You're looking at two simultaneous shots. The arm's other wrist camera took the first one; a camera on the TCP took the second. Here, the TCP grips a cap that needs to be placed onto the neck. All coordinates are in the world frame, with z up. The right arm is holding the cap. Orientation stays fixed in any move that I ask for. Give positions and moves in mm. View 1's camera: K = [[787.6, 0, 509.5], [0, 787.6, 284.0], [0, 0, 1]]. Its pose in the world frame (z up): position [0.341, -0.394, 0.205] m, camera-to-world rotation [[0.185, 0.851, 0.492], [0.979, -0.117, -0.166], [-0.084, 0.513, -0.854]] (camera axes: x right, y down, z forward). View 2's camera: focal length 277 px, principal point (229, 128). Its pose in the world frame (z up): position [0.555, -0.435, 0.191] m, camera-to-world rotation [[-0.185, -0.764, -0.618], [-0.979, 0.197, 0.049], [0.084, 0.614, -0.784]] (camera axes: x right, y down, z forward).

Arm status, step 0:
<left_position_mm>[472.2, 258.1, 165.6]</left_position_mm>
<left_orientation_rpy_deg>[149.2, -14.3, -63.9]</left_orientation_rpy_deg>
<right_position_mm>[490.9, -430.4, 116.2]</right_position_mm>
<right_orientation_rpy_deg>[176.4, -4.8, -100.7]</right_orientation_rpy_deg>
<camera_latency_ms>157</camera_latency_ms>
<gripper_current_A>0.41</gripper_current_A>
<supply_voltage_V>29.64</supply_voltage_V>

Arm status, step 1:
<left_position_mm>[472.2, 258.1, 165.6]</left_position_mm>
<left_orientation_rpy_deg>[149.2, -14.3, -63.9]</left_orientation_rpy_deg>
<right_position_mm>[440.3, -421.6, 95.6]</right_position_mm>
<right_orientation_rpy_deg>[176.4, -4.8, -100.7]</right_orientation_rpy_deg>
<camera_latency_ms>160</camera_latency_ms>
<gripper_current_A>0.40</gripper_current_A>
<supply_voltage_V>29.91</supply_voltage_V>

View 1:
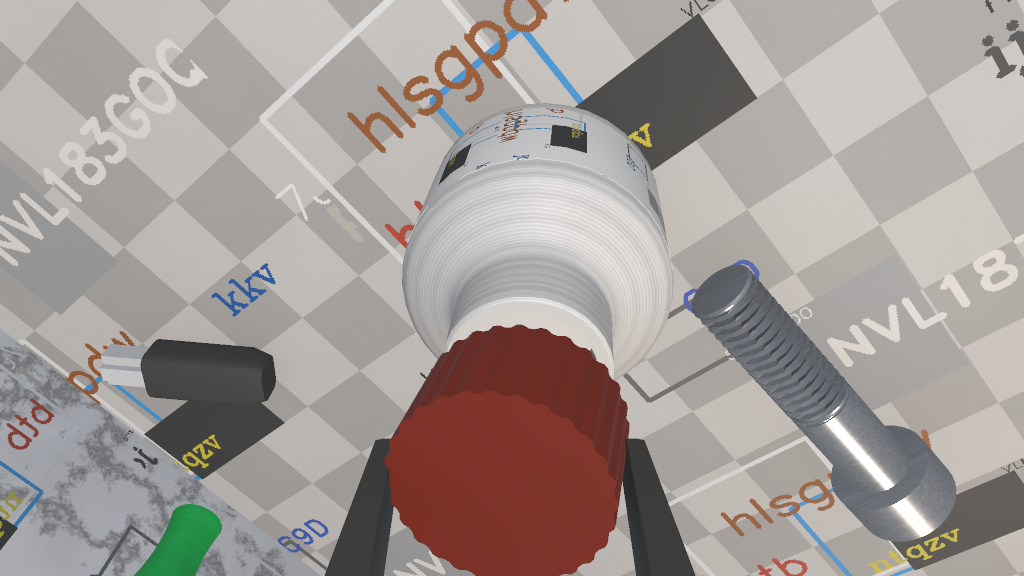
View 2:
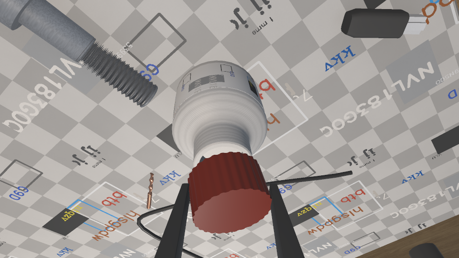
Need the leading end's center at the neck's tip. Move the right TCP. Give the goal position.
[437.9, -421.4, 84.2]
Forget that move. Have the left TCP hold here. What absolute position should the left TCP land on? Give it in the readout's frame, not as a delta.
[472.2, 258.1, 165.6]
